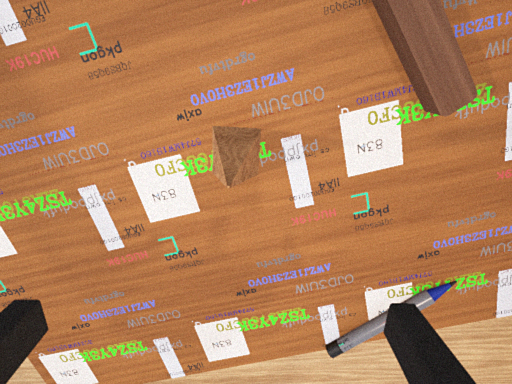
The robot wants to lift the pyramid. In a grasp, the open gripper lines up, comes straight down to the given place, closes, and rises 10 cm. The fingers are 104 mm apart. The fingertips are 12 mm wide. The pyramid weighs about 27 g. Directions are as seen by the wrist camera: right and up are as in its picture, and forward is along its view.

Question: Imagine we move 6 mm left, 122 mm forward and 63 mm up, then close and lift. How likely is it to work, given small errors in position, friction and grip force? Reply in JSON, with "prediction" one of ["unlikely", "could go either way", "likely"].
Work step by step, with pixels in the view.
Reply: Open fingertips: (156, 155) and (304, 157)
Their height above the table: 41 mm
Way in: clear.
The fingers overlap it by 43 mm from their tips.
Width at the pads: 20 mm
Once gripped, the pads press on it about 15° from head-on.
Weight: about 27 g
Center of mass: (234, 158), 5 mm horizontally from the middle of where it's gripped
The pads can hold that.
Answer: {"prediction": "likely"}

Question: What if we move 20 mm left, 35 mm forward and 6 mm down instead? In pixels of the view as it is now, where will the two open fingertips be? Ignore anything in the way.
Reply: (54, 295) and (303, 298)

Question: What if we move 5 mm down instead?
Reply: (44, 332) and (386, 335)

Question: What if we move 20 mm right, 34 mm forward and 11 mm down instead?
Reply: (150, 309) and (400, 312)

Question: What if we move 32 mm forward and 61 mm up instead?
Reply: (98, 134) and (353, 139)

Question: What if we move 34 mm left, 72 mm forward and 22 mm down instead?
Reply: (72, 302) and (266, 304)

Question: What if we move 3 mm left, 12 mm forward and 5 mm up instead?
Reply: (61, 285) and (363, 288)

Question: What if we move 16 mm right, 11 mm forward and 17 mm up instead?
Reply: (115, 251) and (420, 255)
